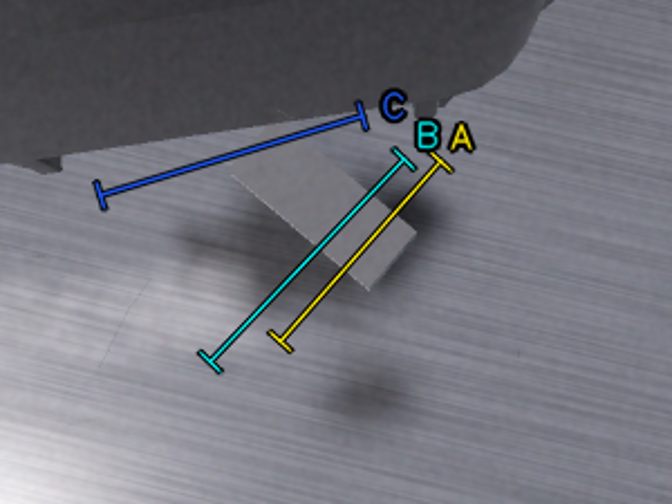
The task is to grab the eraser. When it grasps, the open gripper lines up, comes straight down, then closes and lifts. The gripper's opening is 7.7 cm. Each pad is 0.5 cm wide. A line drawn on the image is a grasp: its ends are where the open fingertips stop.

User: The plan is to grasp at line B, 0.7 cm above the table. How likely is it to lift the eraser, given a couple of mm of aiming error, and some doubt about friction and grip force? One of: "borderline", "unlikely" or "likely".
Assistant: likely
